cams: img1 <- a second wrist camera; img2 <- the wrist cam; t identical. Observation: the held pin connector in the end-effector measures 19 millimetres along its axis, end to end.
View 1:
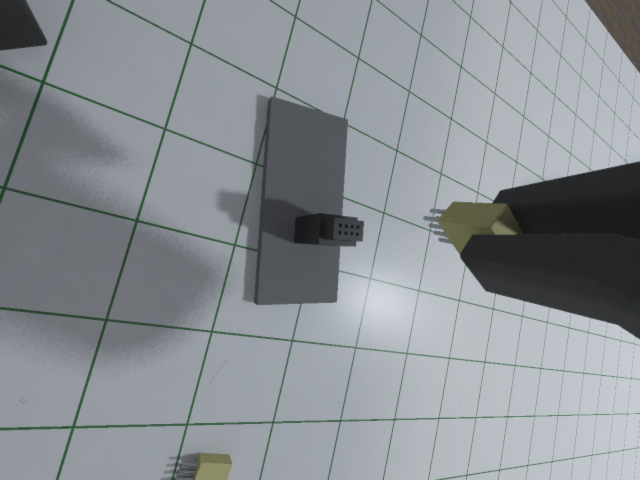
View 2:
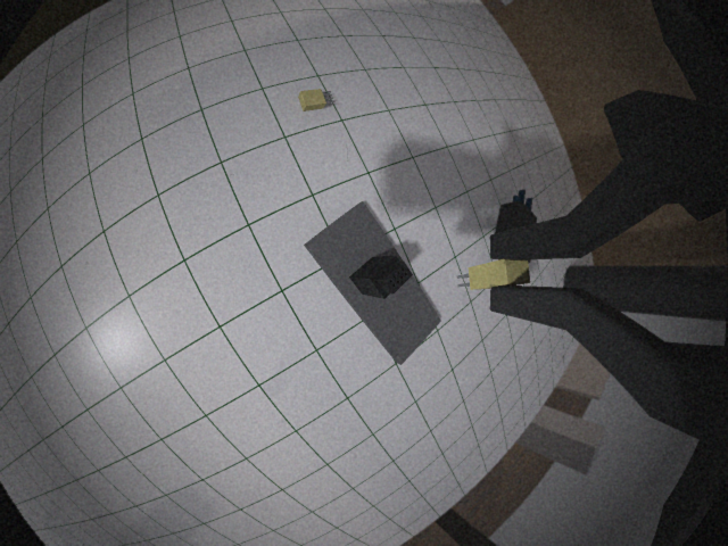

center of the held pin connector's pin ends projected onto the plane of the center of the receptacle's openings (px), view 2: [398, 277]
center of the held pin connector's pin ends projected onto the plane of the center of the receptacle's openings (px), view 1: [348, 229]
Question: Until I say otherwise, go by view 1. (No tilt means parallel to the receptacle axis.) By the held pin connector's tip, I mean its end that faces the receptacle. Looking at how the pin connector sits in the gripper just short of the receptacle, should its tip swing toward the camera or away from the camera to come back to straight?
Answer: Its tip should swing 5° toward the camera.
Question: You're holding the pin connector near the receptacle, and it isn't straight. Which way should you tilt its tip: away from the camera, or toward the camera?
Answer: toward
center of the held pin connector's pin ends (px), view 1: [435, 225]
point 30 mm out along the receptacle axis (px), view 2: [447, 280]
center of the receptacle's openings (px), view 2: [398, 277]
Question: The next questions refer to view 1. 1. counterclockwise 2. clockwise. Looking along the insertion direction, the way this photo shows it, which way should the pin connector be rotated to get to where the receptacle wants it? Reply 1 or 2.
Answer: 1
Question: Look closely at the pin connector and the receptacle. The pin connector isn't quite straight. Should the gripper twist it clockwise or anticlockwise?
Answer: anticlockwise
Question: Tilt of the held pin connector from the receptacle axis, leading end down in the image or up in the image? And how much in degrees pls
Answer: up, 9°
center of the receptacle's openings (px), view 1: [349, 229]
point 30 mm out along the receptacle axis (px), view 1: [408, 226]
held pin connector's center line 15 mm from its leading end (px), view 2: [505, 274]
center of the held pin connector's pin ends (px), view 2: [467, 281]
